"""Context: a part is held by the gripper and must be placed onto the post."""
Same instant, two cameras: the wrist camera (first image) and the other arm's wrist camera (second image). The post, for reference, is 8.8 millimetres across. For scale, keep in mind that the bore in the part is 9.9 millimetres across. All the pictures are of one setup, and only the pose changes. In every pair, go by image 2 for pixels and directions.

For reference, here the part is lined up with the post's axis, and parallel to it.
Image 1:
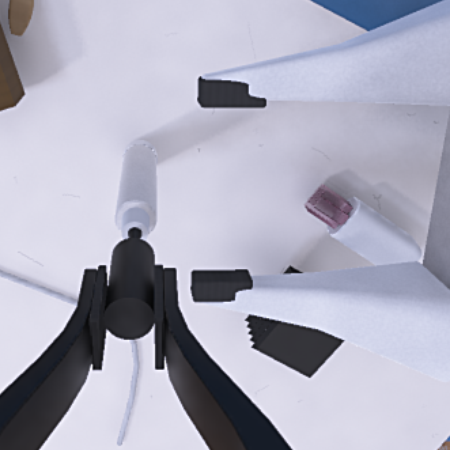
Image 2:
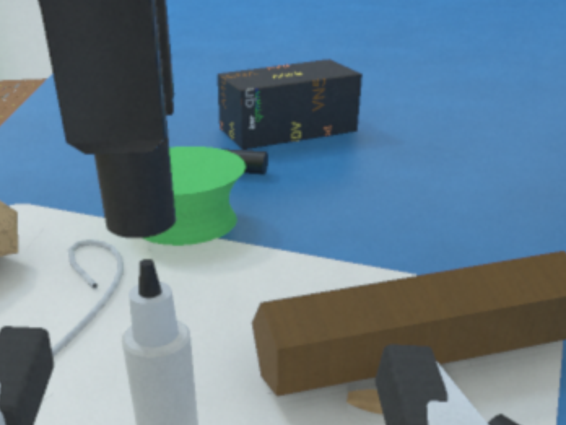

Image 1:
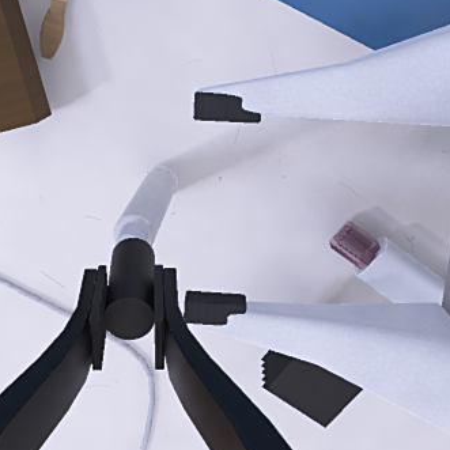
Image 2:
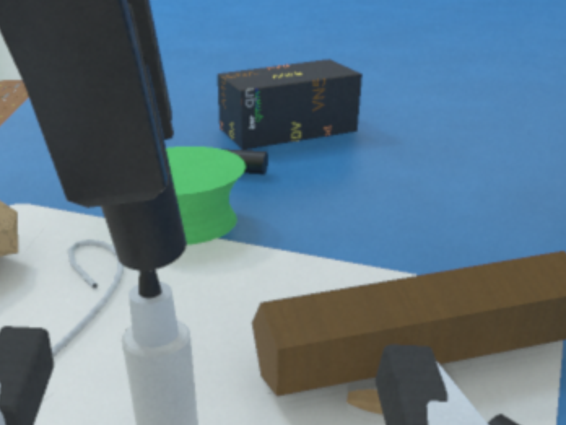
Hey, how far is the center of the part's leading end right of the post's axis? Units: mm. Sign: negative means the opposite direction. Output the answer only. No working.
1.3

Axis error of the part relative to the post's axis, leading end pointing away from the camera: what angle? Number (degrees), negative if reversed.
7.9
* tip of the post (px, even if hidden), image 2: [146, 262]
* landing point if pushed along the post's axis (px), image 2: [155, 272]
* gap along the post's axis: 4.3 mm

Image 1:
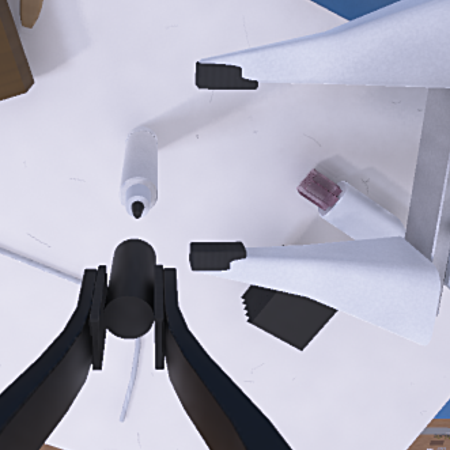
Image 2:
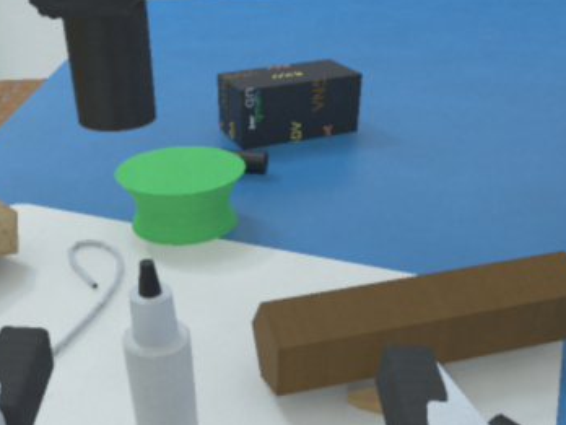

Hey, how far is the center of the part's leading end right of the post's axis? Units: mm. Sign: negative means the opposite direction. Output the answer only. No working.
-1.5

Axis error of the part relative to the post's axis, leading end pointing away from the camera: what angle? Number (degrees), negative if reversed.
-0.9
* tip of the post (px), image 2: [146, 262]
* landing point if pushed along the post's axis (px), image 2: [137, 262]
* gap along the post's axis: 24.6 mm
